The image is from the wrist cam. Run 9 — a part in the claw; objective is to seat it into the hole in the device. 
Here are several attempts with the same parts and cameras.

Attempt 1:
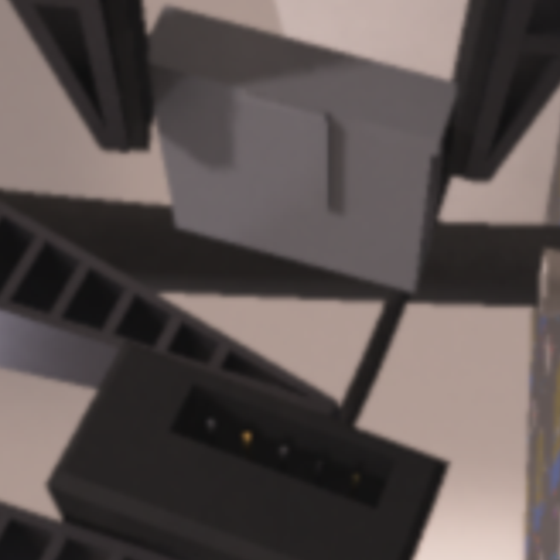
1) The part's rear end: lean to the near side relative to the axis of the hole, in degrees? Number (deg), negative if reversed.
-1

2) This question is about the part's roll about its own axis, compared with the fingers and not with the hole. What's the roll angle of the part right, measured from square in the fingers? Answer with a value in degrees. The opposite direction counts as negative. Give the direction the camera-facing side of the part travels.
-16
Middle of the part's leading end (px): (304, 236)

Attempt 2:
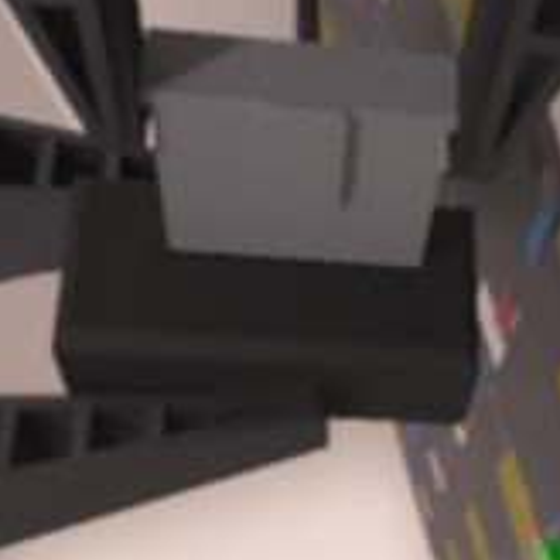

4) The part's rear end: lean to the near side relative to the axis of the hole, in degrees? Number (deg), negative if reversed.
0

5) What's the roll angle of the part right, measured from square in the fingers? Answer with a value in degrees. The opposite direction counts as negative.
0
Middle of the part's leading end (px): (297, 233)

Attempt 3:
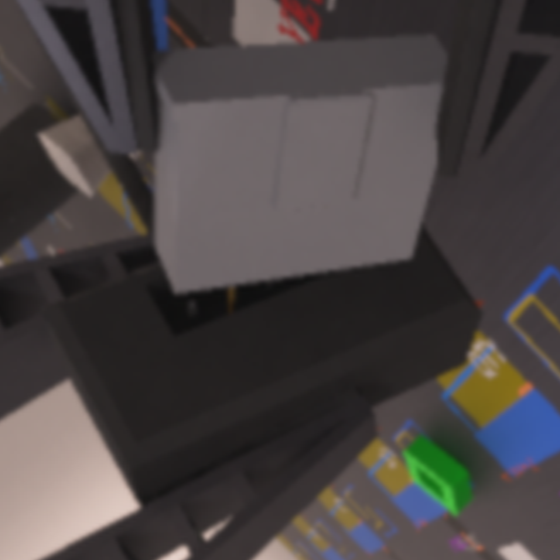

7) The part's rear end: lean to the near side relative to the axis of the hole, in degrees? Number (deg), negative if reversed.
-11

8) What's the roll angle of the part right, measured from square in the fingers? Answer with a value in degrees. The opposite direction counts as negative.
+22
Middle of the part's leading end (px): (287, 254)

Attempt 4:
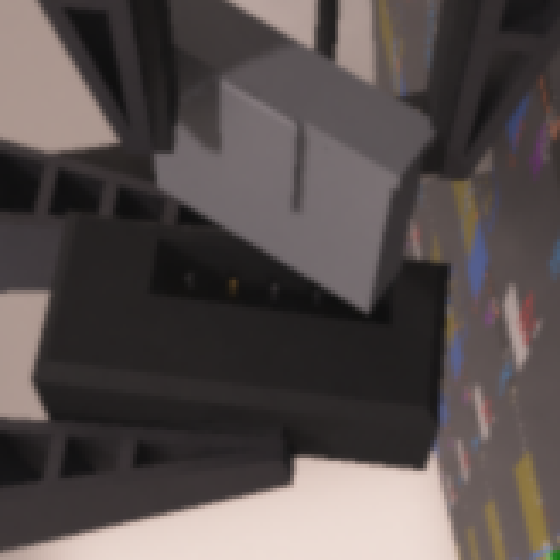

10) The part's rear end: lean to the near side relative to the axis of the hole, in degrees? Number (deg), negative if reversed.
-1

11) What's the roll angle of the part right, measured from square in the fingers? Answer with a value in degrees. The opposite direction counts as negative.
-31
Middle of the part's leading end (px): (279, 229)
